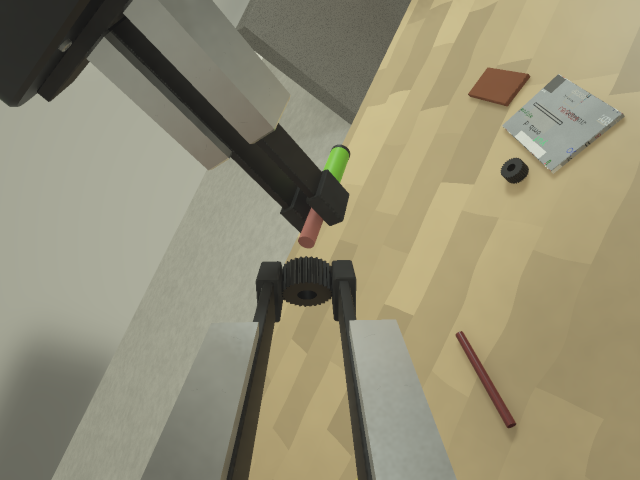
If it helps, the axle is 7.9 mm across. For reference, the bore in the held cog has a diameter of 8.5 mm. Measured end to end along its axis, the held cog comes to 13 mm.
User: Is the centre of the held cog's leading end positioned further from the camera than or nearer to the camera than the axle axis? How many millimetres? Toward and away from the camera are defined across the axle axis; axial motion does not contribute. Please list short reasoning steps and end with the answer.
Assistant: Leading end at [306, 269], axle at [306, 242]
Gap along the axis ≈ 12.7 mm
Pushed straight on, it lands at [314, 249]
Its miss has a component of 3.5 px further from the camera
Scale that way ≈ 1.38 px/mm
Offset = 3.5 / 1.38 = 2.5 mm
=> Further, 2.5 mm
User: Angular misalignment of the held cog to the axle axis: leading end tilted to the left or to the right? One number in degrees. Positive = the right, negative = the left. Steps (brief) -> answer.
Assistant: Leading end at [306, 269]
10 mm back along its center line: [307, 289]
If it were straight, that would be at [300, 287]
The difference has a component of 6.8 px to the right
At about 2.32 px/mm, that's 6.8 / 2.32 = 2.9 mm
Its back end leans asin(2.9 / 10) = 17° that way, so its leading end points to the left
=> -17
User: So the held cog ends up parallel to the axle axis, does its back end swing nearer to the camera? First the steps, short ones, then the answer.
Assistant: Leading end at [306, 269]
10 mm back along its center line: [307, 289]
If it were straight, that would be at [300, 287]
The difference has a component of 0.7 px further from the camera
At about 1.31 px/mm, that's 0.7 / 1.31 = 0.5 mm
Its back end leans asin(0.5 / 10) = 3° that way, so its leading end points nearer to the camera
=> Yes
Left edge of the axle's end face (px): [298, 239]
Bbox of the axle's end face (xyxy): [298, 236, 314, 248]
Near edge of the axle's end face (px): [308, 237]
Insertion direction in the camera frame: [0.25, -0.71, 0.65]
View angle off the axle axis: 50 degrees
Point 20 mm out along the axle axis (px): [293, 275]
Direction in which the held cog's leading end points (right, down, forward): [-0.02, -0.81, 0.58]
